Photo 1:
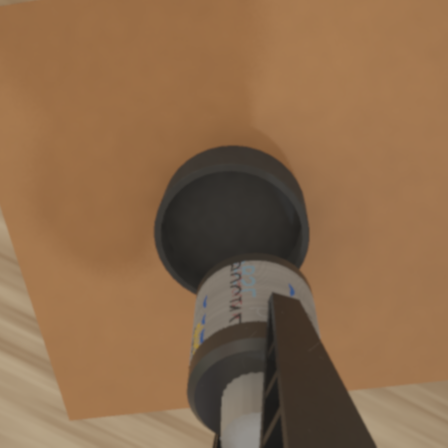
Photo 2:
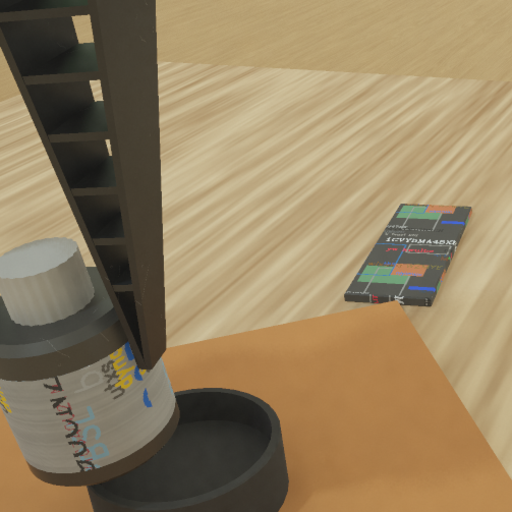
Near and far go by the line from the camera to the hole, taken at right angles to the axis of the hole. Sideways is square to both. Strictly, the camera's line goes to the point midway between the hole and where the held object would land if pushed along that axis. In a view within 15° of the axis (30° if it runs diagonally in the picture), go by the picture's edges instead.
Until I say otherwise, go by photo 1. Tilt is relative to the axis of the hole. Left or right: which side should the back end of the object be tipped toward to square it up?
Left

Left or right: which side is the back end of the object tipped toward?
Right

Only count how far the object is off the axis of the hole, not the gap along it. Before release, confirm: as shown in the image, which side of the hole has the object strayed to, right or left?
Right

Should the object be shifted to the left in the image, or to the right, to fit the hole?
It should be shifted to the left.

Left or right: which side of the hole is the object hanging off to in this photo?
right

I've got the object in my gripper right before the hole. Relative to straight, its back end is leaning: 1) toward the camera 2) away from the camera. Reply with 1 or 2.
2

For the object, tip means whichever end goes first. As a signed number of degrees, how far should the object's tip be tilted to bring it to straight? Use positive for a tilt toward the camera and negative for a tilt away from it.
-5°

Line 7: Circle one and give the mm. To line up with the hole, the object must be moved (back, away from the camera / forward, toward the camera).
Forward, toward the camera, 15.7 mm
